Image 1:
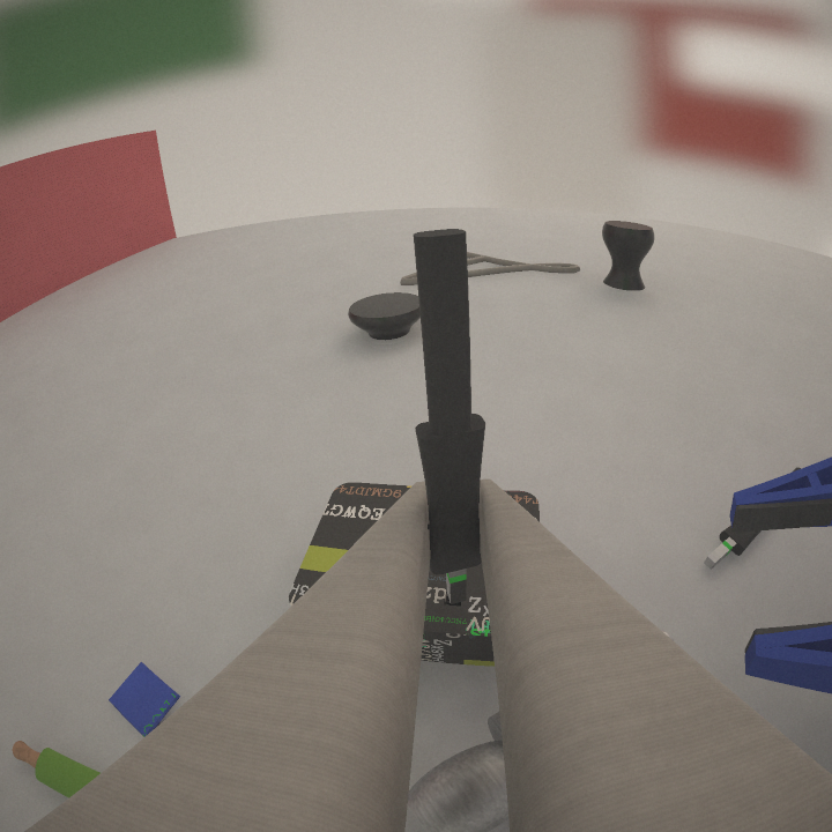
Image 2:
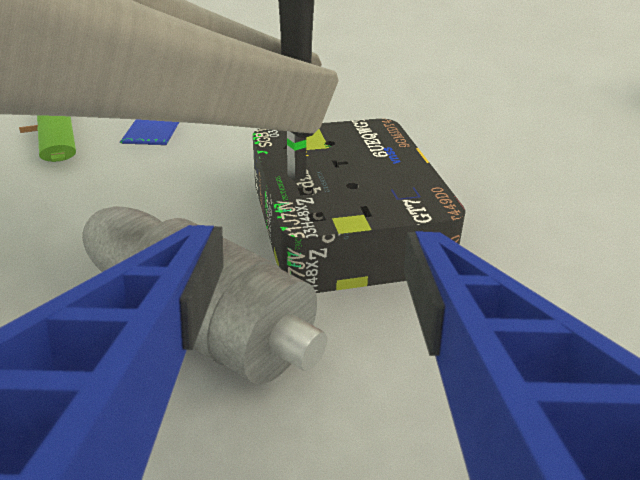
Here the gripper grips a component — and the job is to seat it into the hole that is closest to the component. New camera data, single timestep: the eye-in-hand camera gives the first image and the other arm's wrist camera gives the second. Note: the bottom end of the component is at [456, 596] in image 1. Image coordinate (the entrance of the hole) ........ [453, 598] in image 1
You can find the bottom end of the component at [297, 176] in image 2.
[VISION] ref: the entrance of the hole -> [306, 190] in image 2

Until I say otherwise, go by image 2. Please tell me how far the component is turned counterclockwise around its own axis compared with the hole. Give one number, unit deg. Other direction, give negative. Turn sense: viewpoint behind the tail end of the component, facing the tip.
22

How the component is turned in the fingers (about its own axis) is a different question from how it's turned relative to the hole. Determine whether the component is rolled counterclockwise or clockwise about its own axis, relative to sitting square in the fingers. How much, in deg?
counterclockwise, 15°

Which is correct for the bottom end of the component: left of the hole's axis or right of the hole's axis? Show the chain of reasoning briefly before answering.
Tip at [297, 176], hole at [306, 190]
Gap along the axis ≈ 5.4 mm
Pushed straight in, it lands at [297, 193]
Its miss has a component of 9.2 px left
Scale that way ≈ 3.59 px/mm
Offset = 9.2 / 3.59 = 2.6 mm
So: left

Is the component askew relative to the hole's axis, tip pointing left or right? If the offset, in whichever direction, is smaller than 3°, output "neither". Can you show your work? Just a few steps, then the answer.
Tip at [297, 176]
30 mm back along its center line: [296, 68]
If it were straight, that would be at [296, 68]
The difference has a component of 0.0 px left
At about 4.11 px/mm, that's 0.0 / 4.11 = 0.0 mm
Its tail end leans asin(0.0 / 30) = 0° that way
So: neither
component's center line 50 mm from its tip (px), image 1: [450, 424]
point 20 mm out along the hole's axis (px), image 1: [451, 550]
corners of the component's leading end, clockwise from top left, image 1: [446, 592], [461, 588], [466, 601], [450, 604]
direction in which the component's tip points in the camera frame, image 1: [0.08, 0.83, 0.56]
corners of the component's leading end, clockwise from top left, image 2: [287, 175], [299, 171], [306, 177], [294, 181]
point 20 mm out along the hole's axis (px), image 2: [306, 124]
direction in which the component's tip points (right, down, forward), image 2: [-0.03, 0.82, 0.57]
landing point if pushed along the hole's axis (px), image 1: [456, 608]
